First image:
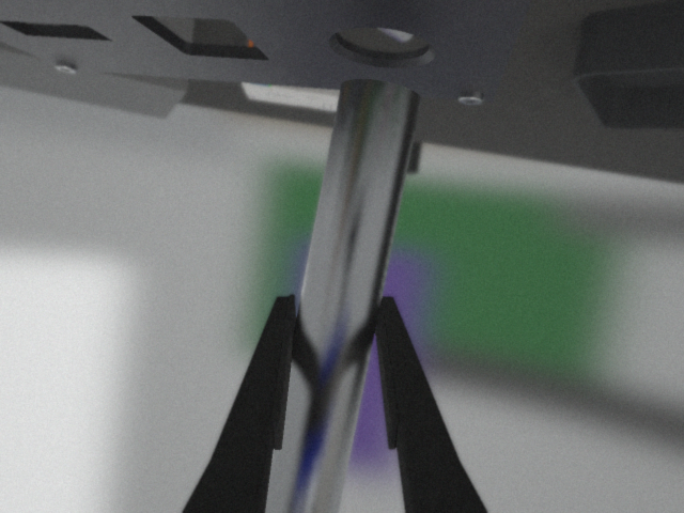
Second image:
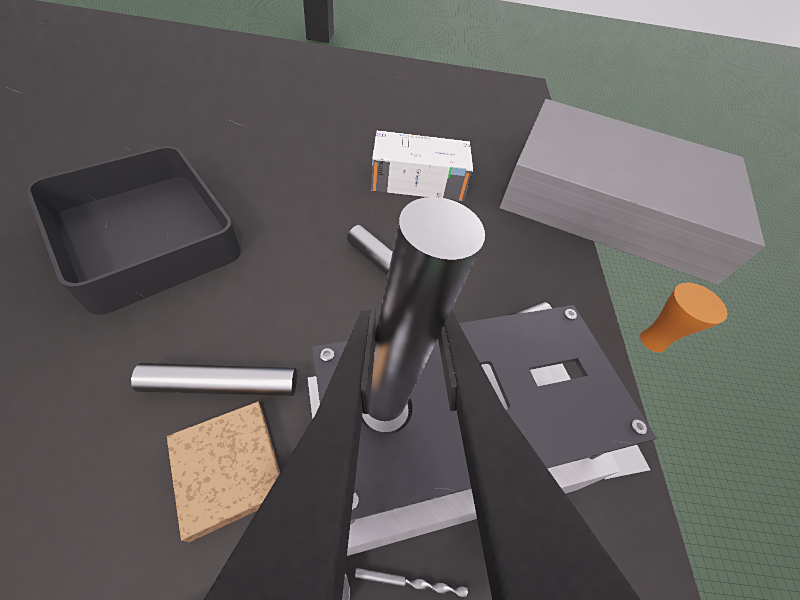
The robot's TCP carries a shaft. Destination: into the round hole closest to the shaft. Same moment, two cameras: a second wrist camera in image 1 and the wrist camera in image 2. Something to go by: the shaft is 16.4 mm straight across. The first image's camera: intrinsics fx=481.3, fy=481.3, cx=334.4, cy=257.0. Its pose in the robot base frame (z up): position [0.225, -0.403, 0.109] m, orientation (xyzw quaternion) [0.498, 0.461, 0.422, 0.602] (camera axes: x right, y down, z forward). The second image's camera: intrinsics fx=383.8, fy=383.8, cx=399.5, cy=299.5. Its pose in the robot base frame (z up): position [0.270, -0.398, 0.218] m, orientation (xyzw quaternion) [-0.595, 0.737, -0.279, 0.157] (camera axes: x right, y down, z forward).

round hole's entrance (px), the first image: [381, 50]
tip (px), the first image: [380, 93]
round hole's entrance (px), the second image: [385, 406]
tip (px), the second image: [384, 399]
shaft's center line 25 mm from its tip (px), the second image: [394, 370]
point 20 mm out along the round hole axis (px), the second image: [389, 385]
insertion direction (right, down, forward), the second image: [-0.10, 0.60, 0.80]
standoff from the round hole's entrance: 8.6 mm
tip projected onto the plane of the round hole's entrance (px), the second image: [382, 407]
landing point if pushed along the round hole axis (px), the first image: [386, 49]
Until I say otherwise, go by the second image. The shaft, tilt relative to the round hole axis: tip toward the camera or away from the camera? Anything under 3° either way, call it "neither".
neither
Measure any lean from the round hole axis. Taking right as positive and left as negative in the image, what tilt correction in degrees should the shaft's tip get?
3°
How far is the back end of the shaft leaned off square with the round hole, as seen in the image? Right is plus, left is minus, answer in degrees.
3°
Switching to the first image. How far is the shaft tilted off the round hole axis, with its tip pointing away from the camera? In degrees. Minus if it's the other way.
1
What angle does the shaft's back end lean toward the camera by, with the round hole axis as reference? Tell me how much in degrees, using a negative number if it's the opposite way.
1
